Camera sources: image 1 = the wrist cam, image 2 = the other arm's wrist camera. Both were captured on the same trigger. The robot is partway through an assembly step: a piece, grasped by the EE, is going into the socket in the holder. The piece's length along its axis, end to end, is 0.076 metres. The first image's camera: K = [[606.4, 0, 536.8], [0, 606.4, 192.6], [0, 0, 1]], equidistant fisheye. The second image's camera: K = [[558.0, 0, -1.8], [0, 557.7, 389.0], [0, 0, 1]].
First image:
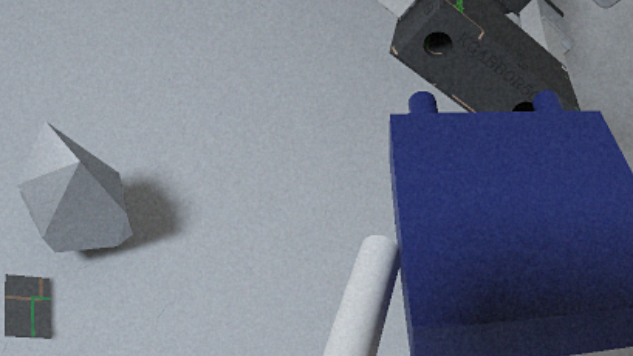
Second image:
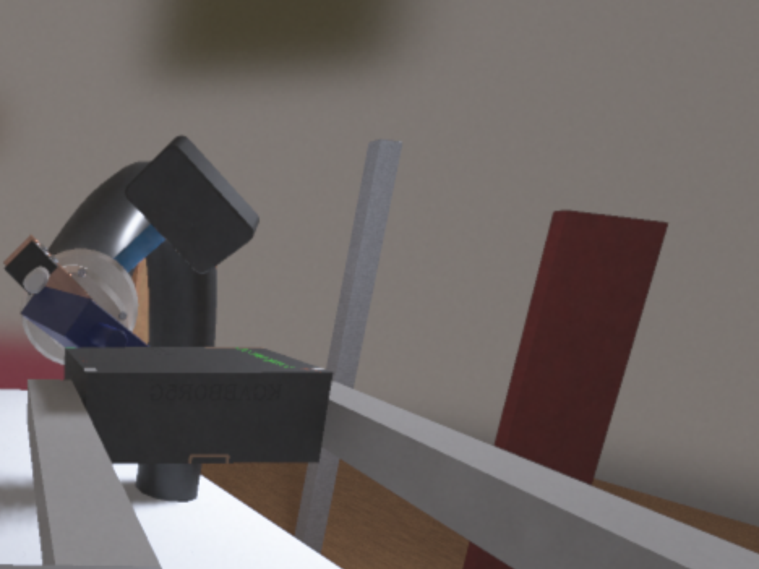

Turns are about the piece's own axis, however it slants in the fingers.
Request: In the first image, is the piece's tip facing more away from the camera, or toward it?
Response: Away
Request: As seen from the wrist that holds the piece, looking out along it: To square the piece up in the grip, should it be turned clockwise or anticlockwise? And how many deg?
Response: Anticlockwise, 10°
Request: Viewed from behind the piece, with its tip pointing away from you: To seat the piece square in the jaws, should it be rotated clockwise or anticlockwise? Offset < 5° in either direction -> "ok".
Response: Anticlockwise
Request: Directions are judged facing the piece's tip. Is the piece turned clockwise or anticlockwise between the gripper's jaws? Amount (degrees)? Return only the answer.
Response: Anticlockwise, 10°
